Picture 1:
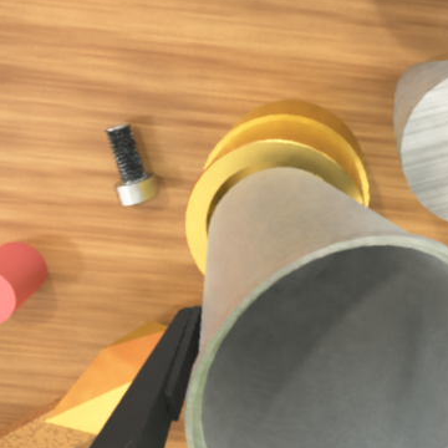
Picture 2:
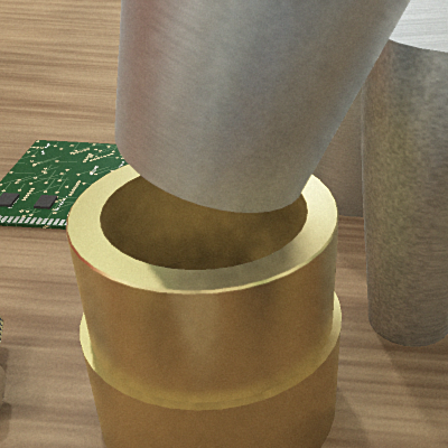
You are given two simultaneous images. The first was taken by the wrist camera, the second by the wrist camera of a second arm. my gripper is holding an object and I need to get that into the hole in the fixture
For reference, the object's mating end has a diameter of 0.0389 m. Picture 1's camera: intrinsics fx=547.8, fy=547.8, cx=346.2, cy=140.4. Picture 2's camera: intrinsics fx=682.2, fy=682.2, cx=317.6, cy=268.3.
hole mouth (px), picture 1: (276, 228)
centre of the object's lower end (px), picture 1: (278, 233)
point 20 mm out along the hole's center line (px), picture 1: (268, 258)
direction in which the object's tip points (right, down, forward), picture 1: [-0.32, -0.25, 0.91]
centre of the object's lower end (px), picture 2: (213, 154)
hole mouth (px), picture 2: (205, 209)
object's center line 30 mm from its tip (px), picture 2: (256, 11)
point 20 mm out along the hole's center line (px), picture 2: (198, 119)
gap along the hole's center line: 10.9 mm
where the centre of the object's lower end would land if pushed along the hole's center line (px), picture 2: (216, 200)
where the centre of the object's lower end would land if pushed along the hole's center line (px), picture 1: (282, 218)
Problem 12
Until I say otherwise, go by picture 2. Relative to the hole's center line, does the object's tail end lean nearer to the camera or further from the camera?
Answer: nearer
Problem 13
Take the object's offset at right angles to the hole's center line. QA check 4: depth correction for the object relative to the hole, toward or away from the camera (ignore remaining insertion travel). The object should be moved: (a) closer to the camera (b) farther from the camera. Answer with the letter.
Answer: a
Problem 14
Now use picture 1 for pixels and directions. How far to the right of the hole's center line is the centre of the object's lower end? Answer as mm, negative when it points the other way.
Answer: 1.0
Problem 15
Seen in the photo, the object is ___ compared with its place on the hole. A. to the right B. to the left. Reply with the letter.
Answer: A
